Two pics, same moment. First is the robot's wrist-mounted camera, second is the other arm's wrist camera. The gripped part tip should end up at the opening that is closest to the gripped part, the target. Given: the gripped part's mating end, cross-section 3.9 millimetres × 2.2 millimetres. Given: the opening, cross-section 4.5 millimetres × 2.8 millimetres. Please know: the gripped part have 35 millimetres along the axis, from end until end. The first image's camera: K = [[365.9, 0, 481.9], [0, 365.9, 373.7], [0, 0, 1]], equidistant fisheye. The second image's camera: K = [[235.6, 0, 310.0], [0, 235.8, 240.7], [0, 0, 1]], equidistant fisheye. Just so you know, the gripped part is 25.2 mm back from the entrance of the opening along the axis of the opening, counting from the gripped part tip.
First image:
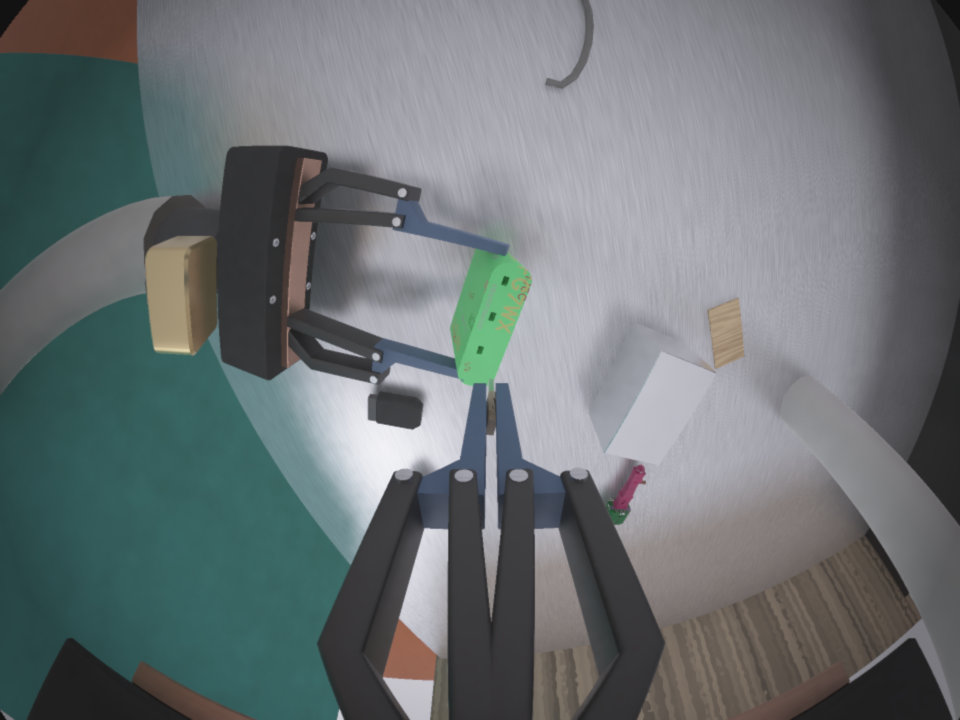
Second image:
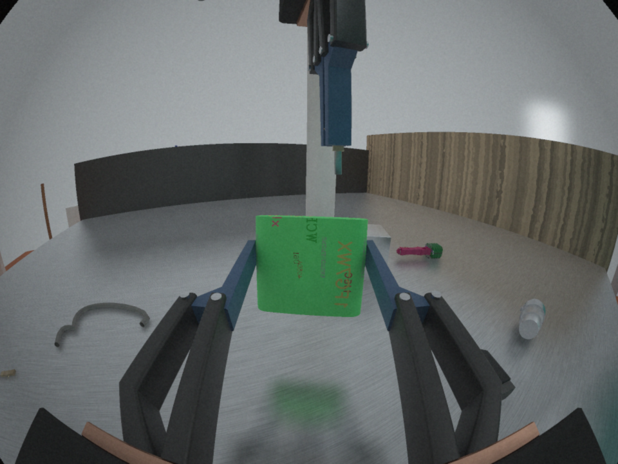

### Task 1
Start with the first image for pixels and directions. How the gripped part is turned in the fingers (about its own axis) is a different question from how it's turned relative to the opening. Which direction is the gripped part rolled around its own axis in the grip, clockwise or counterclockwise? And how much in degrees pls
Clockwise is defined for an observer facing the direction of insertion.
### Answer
Hard to tell from this view: probably between 39.0° clockwise and 6.0° clockwise. A closer look or another angle would help.

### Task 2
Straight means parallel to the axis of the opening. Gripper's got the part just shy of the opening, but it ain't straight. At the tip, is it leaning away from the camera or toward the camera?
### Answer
Away

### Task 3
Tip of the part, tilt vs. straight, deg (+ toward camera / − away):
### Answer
-7.0°

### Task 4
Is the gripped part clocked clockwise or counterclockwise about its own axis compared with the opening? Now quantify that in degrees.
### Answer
Unclear from this view: probably between 2.0° counterclockwise and 35.0° counterclockwise. I'd look again from closer, or from another side.

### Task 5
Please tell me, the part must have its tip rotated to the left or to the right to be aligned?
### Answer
To the left.

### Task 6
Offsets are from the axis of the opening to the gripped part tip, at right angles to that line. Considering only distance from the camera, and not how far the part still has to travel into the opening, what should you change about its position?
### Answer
Move it closer to the camera
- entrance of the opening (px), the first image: (480, 350)
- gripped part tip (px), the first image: (490, 382)
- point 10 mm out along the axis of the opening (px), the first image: (483, 359)
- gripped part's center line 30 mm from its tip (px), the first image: (491, 420)
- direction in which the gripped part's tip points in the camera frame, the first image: [0.02, -0.44, 0.90]
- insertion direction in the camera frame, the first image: [-0.15, -0.50, 0.85]
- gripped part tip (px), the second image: (338, 174)
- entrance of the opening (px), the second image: (332, 217)
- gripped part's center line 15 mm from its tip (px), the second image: (338, 148)
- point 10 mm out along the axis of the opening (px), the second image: (333, 200)
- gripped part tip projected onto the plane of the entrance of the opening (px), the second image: (336, 217)
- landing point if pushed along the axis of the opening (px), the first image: (482, 355)

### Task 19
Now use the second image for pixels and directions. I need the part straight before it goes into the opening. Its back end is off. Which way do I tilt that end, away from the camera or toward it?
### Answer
Away from the camera.

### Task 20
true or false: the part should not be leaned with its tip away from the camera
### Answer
true
